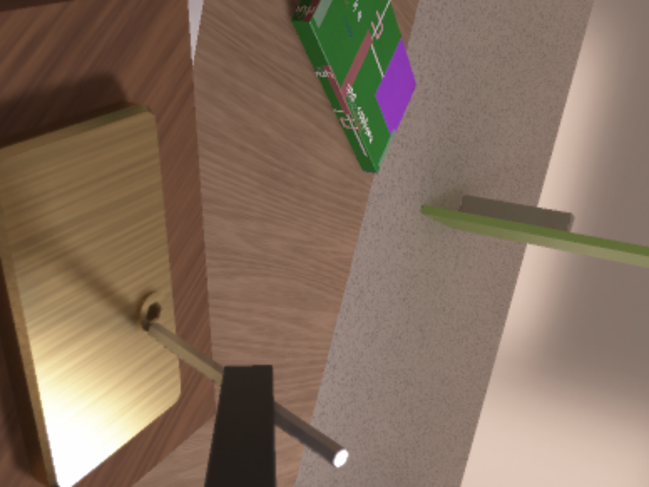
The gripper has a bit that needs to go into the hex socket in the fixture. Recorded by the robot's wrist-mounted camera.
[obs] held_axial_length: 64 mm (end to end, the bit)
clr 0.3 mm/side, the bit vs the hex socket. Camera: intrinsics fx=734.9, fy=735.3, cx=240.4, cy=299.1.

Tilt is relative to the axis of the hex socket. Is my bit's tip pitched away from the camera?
Yes.
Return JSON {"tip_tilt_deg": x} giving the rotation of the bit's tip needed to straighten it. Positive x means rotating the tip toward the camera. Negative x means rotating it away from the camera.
{"tip_tilt_deg": 12}
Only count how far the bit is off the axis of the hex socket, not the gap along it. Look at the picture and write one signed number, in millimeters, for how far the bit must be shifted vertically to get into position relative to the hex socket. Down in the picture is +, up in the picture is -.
-4 mm
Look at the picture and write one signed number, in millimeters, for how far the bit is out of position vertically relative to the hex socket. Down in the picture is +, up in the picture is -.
+4 mm
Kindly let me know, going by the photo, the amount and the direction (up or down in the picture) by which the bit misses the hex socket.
Down, 4 mm
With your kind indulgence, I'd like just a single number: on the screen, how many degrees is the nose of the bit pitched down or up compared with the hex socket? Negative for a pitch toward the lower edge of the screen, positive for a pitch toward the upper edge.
+10°
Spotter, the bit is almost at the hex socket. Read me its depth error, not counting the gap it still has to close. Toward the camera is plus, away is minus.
-2 mm
